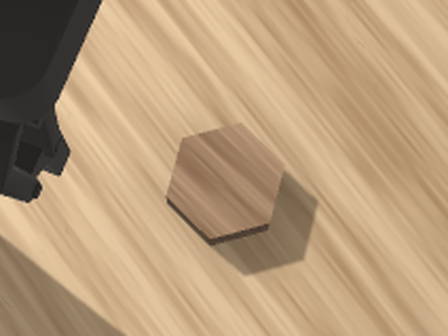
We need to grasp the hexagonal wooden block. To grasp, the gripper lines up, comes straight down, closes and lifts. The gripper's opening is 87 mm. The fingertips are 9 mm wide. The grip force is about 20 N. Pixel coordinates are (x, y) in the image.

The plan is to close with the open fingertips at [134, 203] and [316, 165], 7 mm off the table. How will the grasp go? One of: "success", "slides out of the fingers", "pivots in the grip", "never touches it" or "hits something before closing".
success
